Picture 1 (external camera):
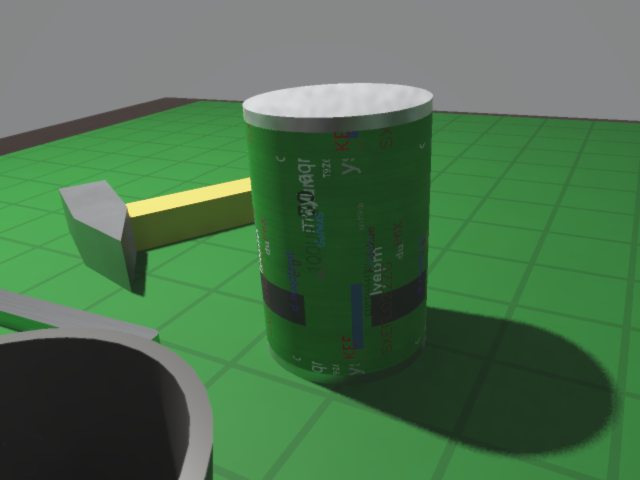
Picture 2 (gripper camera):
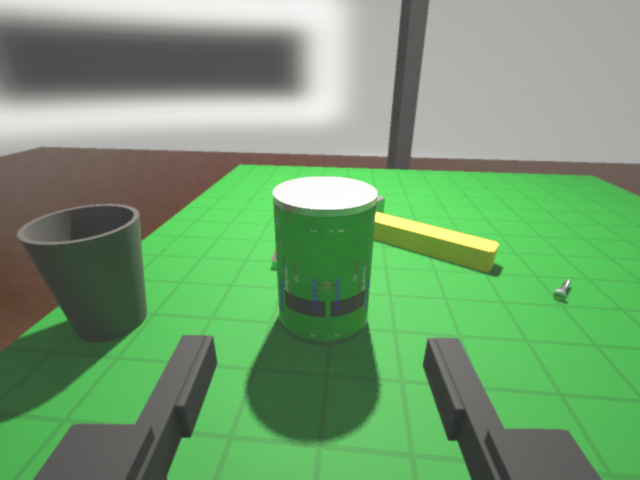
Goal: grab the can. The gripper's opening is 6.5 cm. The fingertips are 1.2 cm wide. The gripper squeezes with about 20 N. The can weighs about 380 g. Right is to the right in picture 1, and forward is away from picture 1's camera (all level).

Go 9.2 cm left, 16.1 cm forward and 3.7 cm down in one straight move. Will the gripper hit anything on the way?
No
